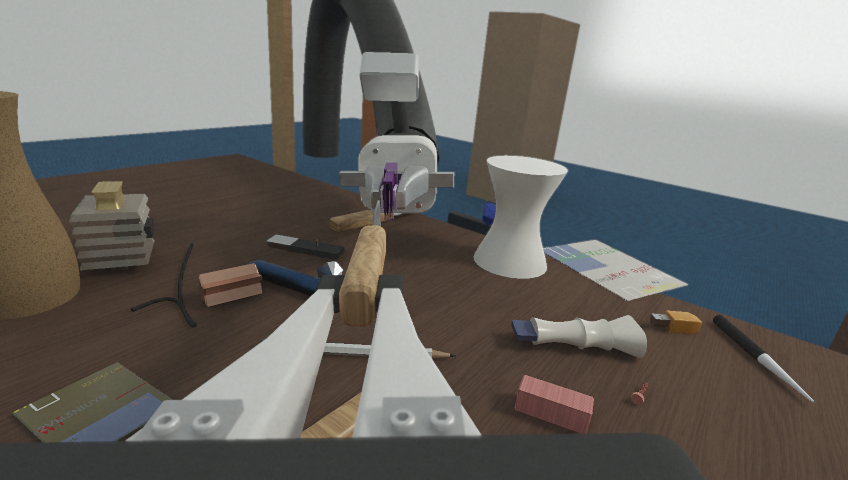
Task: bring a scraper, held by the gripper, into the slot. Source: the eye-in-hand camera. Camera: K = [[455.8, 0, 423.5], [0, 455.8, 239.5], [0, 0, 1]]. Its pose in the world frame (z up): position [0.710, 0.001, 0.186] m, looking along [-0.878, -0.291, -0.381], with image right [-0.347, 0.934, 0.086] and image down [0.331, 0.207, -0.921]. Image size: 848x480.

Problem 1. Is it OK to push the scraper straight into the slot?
No. Move the scraper 3.5 mm right and 8.7 mm towards the camera. Then slide it straight in.

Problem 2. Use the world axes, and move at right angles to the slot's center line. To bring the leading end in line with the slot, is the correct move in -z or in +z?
+z

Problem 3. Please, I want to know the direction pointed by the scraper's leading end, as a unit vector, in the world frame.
[-0.93, -0.36, -0.05]

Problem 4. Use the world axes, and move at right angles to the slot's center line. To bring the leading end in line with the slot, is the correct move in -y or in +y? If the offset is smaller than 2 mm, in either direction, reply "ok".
+y

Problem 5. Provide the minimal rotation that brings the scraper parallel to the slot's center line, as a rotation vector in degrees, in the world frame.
[0, 0, 0]
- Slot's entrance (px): [388, 201]
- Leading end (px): [380, 213]
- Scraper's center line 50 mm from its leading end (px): [373, 239]
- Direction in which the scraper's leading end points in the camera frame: [-0.02, -0.34, 0.94]
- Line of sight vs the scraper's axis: 16.9°
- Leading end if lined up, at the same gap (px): [388, 202]
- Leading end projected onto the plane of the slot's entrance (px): [380, 212]
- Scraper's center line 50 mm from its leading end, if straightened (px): [373, 239]
